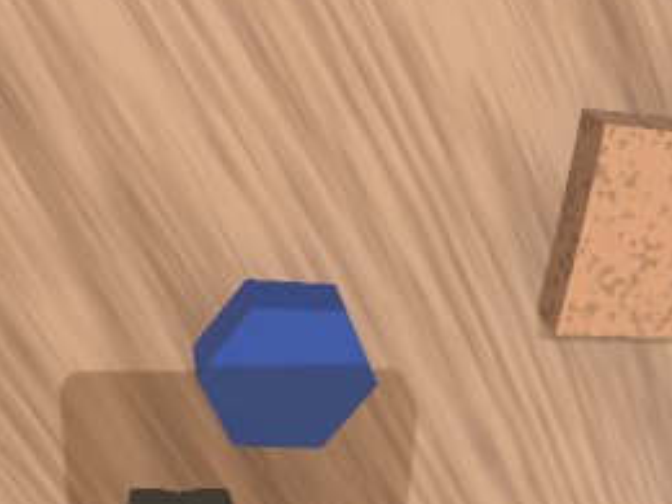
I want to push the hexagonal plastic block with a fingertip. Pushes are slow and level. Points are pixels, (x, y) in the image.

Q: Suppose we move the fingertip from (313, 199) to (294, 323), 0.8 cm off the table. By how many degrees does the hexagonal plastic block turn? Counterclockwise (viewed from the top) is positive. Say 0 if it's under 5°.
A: 0
